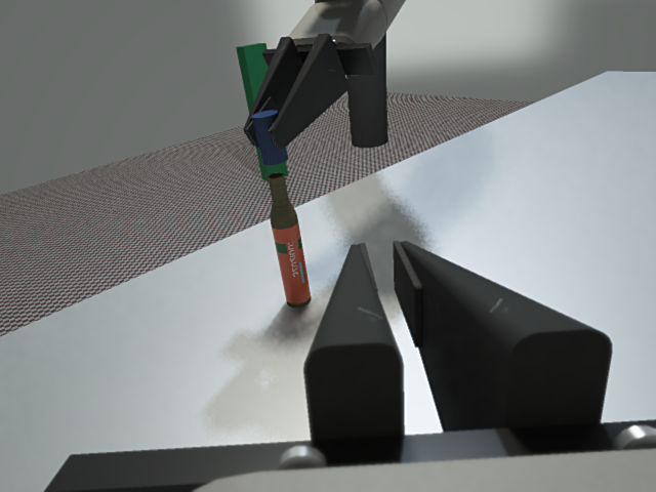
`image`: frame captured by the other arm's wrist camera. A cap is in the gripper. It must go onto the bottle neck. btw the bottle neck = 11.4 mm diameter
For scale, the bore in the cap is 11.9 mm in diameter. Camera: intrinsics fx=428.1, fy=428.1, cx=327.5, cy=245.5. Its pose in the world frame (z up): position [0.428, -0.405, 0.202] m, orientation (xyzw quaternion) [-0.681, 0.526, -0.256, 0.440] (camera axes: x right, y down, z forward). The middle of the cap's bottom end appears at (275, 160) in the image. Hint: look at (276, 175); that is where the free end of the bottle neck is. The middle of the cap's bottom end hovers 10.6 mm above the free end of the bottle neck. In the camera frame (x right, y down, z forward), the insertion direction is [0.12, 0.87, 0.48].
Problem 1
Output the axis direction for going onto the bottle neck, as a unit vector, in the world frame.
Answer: [0.00, 0.00, -1.00]
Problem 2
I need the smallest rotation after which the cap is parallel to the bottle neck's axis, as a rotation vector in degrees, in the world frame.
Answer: [2, 3, 0]
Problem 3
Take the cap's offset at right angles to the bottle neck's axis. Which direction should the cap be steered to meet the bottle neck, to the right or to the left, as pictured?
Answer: It should be steered to the left.
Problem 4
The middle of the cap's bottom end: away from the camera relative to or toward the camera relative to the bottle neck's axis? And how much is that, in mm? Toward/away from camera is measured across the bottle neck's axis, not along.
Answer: 2 mm toward
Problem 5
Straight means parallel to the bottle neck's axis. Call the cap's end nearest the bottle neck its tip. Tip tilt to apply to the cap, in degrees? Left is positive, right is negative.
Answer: +3°
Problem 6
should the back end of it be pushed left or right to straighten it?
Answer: right
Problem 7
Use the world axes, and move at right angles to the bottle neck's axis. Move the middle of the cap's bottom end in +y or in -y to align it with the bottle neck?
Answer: +y
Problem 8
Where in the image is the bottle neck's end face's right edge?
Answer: (284, 174)
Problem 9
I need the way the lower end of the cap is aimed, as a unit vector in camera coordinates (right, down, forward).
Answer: [0.16, 0.85, 0.51]
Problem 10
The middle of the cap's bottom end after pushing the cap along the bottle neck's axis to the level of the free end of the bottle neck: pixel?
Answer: (278, 175)
